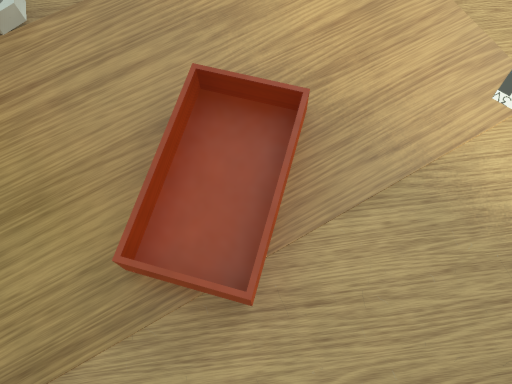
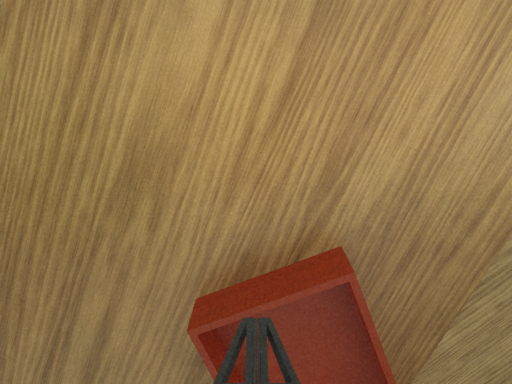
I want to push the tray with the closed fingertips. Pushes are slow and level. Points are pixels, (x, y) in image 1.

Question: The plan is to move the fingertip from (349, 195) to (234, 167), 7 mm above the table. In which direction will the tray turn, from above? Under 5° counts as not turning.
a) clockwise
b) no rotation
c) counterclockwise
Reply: c
